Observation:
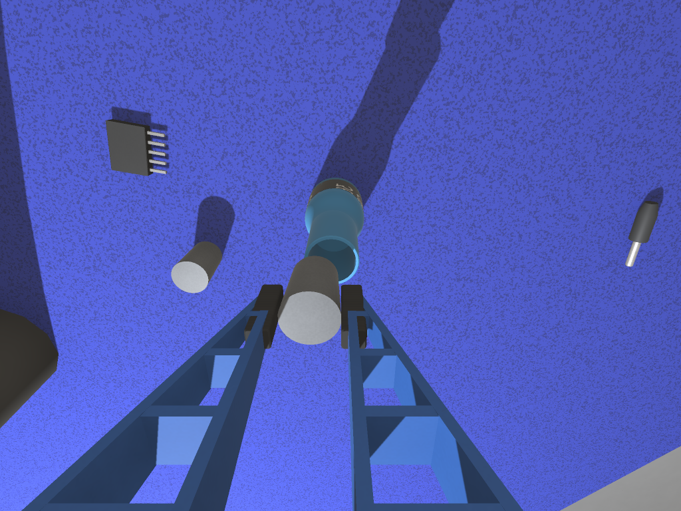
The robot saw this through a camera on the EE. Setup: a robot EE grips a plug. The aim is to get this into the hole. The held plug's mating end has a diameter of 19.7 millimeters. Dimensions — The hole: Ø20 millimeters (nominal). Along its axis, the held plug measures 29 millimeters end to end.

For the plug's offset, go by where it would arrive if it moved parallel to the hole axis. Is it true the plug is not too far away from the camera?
No
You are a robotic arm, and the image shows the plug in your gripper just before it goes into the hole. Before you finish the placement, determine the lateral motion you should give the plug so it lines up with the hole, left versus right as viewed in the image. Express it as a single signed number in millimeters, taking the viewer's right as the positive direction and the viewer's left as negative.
+6.0 mm
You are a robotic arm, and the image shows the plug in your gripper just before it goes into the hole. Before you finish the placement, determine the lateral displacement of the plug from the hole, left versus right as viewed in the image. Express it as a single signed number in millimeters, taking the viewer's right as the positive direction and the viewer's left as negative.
-6.0 mm
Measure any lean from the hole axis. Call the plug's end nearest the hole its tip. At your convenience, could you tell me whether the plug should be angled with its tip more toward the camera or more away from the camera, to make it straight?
Toward
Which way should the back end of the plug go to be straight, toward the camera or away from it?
Away from the camera, by 2°.
